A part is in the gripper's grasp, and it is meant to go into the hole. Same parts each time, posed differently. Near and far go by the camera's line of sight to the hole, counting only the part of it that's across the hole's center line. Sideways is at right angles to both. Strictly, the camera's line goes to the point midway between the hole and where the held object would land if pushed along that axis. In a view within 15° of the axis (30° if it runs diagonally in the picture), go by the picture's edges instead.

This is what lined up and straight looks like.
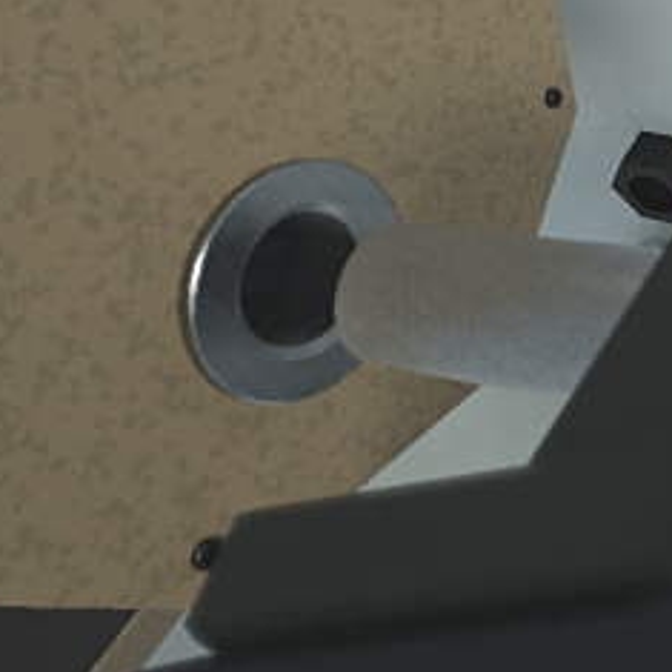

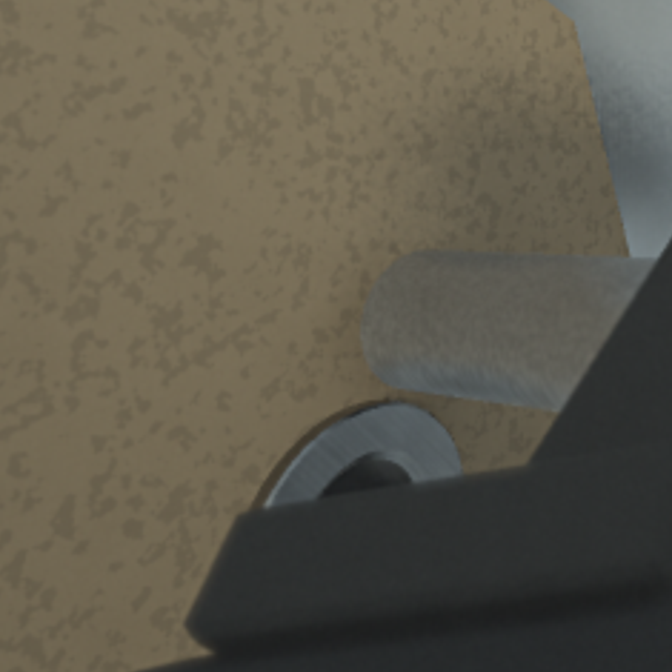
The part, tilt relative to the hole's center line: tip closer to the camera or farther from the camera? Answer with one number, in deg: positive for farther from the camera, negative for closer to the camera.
+3

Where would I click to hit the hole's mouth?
(366, 538)

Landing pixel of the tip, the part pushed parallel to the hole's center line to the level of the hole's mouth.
(406, 316)

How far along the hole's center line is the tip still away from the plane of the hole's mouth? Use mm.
3 mm

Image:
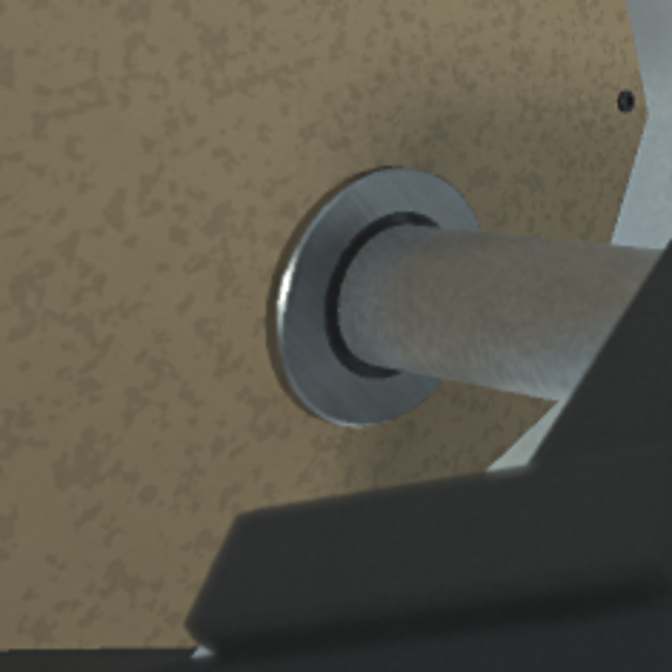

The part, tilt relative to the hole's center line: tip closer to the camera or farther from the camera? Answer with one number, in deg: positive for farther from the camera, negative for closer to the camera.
+1

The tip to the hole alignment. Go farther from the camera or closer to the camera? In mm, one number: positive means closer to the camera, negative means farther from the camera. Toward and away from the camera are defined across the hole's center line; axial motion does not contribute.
0

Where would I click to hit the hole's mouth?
(395, 293)

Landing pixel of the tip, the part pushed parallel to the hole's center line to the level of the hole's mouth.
(396, 294)

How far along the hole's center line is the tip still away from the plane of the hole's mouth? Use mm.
0 mm

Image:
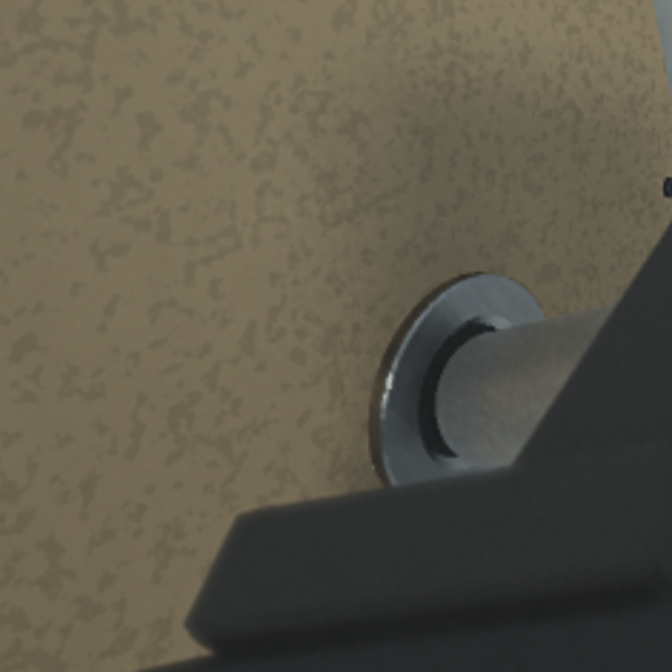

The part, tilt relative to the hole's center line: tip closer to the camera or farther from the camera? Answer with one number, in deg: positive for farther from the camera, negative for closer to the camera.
+20

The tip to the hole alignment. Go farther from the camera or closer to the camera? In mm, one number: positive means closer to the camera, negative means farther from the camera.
-2

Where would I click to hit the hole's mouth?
(476, 390)

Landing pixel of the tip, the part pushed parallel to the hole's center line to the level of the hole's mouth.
(467, 391)

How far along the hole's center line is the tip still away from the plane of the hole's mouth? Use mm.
6 mm

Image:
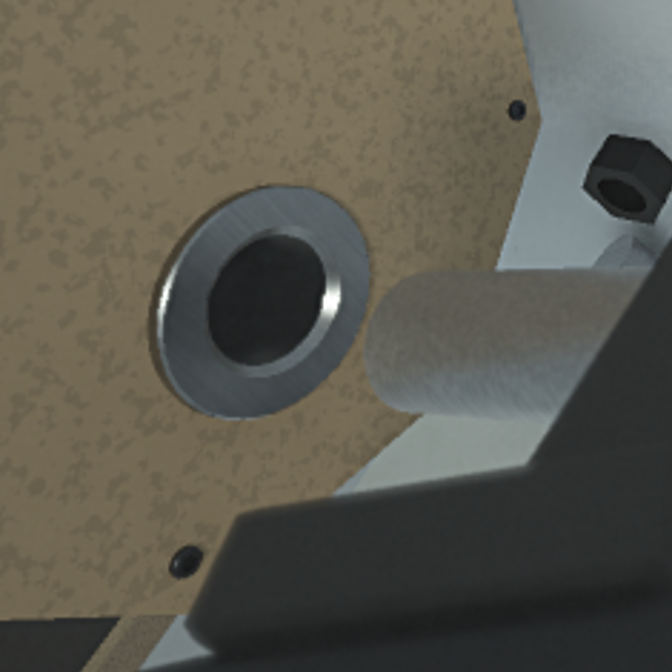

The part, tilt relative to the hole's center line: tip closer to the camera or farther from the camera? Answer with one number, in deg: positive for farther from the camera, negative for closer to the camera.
+6

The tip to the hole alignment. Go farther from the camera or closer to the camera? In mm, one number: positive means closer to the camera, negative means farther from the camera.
+3

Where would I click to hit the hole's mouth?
(276, 300)

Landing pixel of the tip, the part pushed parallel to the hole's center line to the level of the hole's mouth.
(288, 316)

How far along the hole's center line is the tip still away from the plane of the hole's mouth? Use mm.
28 mm

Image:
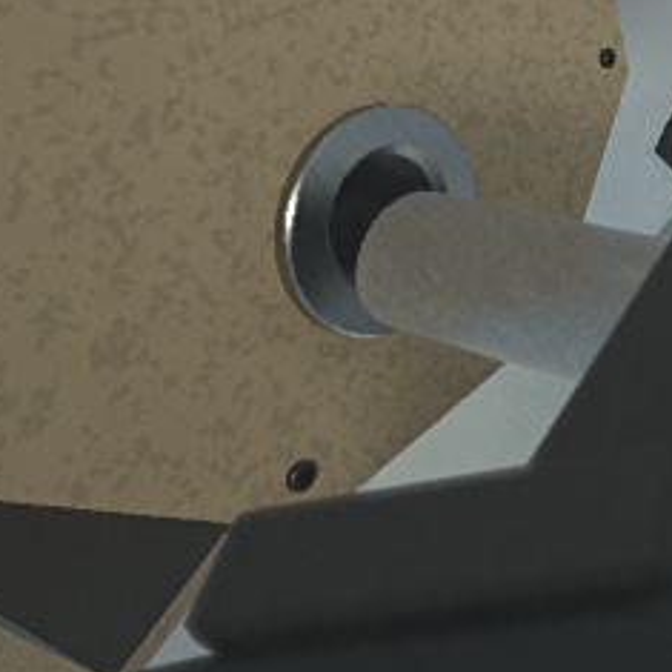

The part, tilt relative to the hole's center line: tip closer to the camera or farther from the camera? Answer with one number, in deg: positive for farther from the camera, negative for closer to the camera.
+3

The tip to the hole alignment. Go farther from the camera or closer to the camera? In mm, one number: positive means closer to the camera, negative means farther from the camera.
-4

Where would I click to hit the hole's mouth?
(391, 218)

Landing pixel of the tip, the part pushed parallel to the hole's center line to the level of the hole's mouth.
(361, 251)

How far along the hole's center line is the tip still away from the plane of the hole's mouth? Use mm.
11 mm

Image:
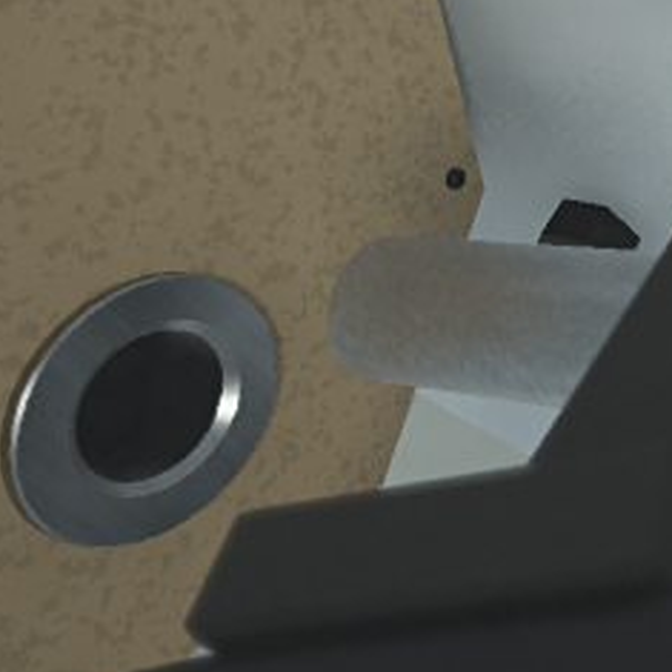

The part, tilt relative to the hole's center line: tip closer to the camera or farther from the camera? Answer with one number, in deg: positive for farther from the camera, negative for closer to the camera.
0

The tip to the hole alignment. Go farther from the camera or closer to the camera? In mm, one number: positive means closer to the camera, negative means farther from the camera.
+8

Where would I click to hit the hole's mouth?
(160, 406)

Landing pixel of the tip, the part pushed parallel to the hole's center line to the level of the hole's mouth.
(259, 288)

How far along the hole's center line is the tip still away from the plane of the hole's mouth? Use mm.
25 mm
